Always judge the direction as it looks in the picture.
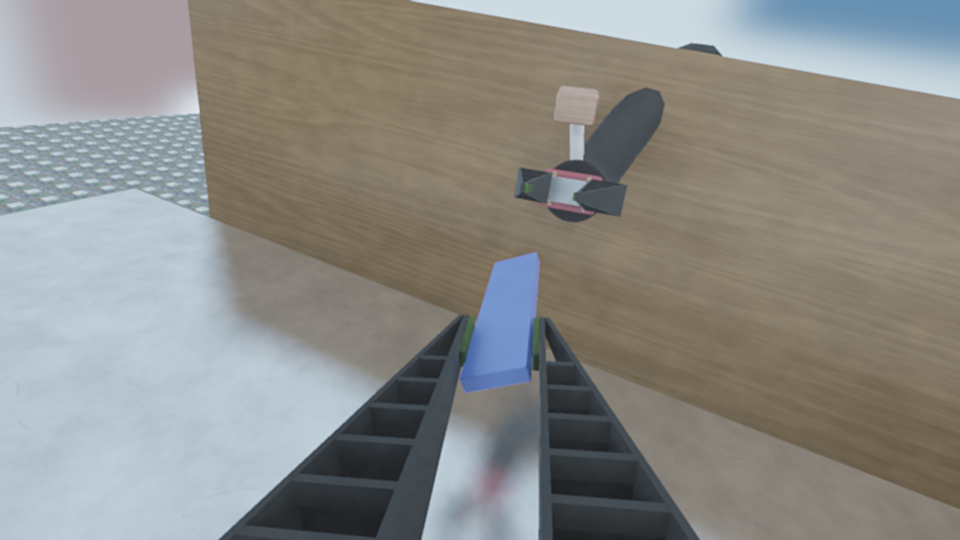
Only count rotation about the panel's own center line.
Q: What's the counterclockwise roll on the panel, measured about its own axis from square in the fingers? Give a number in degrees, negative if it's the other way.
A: +17
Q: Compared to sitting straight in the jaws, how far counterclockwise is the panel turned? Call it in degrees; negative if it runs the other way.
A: +17
